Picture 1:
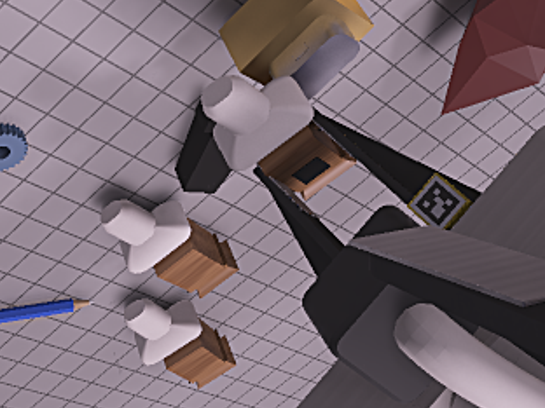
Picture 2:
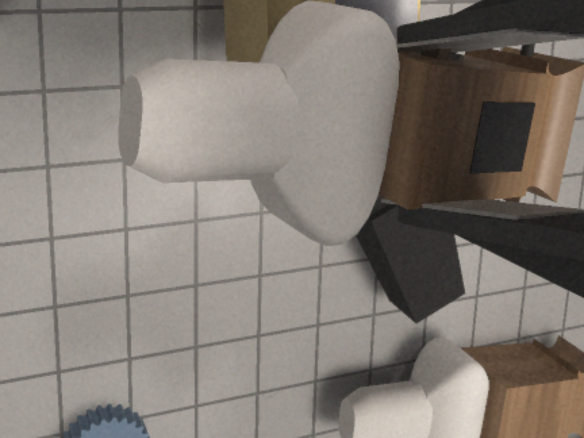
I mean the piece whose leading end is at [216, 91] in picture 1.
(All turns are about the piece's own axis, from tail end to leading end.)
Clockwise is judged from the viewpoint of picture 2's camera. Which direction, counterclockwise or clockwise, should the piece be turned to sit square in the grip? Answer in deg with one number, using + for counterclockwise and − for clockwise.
14
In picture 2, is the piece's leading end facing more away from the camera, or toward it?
toward
